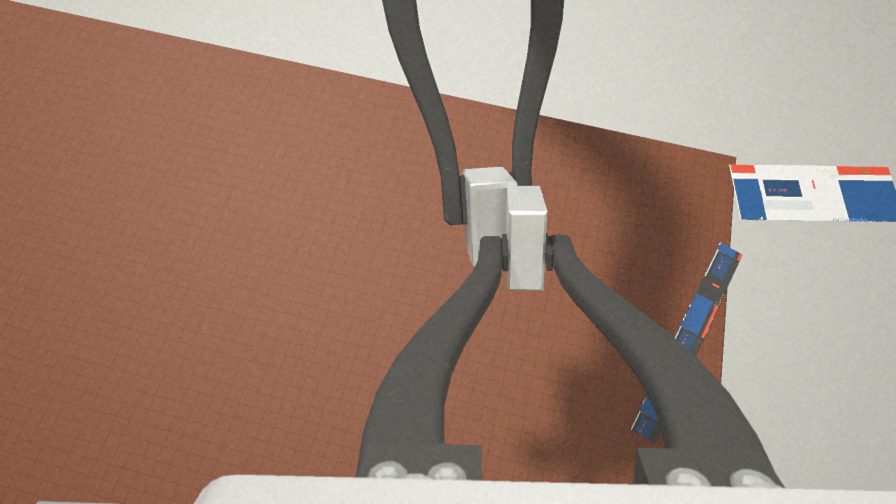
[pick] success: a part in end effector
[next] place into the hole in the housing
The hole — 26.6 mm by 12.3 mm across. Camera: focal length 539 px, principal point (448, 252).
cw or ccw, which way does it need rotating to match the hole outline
ccw
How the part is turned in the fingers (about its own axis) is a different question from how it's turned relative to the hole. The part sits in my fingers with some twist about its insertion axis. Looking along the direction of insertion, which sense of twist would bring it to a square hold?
Counterclockwise
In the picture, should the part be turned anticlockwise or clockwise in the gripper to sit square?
anticlockwise
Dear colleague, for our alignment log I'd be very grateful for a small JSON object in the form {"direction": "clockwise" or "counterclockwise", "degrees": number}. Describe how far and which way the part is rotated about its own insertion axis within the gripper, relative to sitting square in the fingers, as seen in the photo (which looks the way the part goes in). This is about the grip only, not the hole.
{"direction": "clockwise", "degrees": 1.7}
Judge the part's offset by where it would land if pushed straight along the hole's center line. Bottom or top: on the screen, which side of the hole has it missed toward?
top
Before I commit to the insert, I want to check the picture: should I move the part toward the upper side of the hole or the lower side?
Move it toward the lower side in the picture.
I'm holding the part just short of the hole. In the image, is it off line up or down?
up
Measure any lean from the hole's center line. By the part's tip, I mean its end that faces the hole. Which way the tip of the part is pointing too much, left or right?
It points too much to the right.
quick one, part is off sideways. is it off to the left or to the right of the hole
to the right
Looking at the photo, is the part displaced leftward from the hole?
No
